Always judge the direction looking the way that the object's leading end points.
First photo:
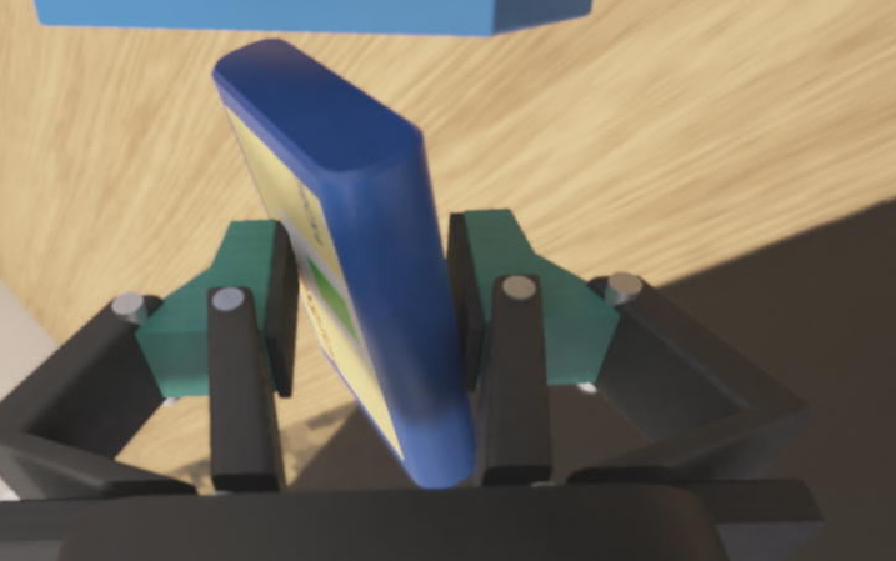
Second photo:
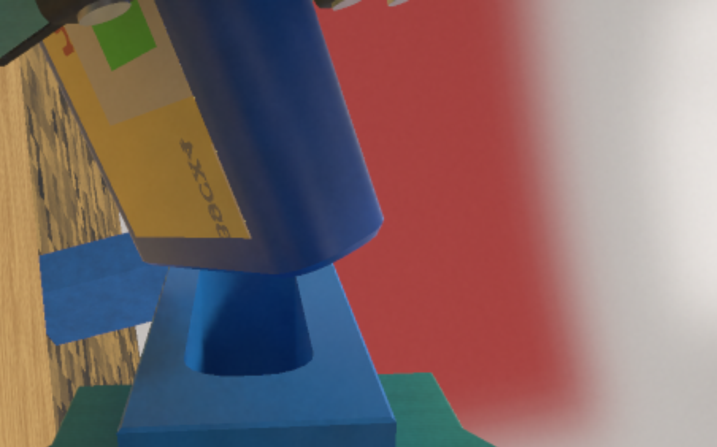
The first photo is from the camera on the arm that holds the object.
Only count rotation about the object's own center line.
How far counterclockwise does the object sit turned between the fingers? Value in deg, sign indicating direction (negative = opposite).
-27
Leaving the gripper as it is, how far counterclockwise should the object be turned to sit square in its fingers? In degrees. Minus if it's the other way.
27
